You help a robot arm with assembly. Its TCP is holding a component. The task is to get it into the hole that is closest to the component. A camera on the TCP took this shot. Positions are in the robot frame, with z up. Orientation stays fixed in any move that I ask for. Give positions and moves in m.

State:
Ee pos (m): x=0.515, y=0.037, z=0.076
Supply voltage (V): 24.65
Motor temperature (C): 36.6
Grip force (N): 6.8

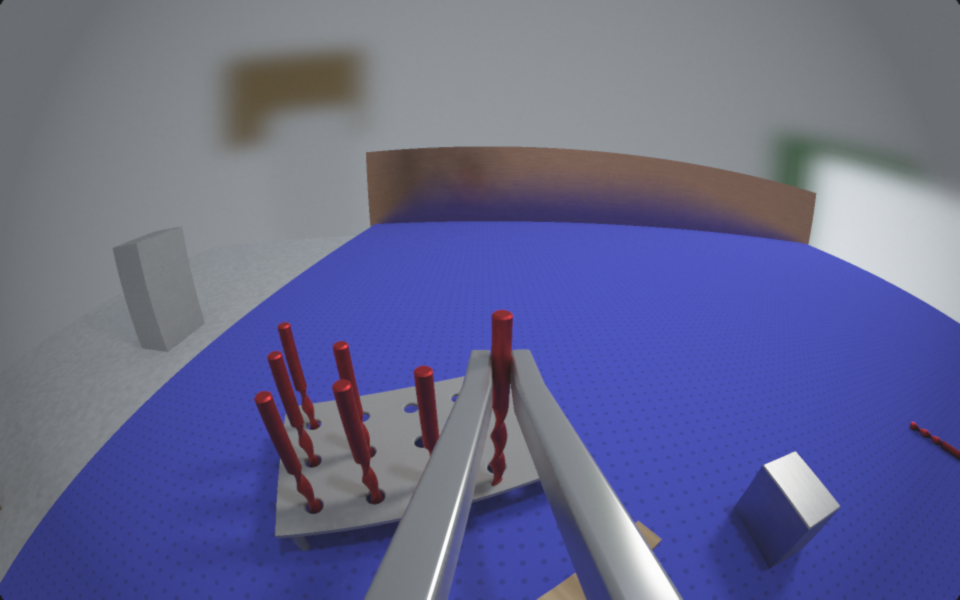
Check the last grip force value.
6.8 N
